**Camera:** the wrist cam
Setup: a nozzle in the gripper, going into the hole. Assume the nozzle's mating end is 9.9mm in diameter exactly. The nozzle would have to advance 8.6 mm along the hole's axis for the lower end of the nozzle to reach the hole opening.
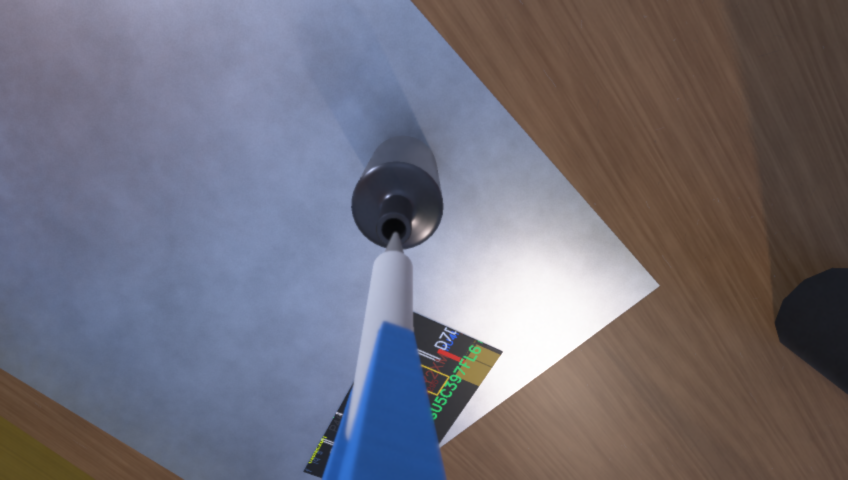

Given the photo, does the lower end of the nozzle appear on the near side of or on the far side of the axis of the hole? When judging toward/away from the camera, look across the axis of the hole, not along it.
Near side
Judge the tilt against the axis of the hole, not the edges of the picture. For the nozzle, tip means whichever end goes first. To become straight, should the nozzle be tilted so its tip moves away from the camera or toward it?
It should be tilted so its tip moves away from the camera.
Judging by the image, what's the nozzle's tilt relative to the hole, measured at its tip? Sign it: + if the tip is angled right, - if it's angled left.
-1.6°
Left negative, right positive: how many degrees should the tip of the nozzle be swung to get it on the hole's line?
1.6°
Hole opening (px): (393, 229)
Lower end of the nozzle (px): (395, 234)
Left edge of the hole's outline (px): (381, 227)
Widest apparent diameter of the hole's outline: 25 px
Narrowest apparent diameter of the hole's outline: 23 px
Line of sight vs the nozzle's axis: 25.3°
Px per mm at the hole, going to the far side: 2.3
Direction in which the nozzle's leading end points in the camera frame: [-0.02, -0.44, 0.90]
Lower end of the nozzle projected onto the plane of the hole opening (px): (396, 227)
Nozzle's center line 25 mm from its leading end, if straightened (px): (392, 260)
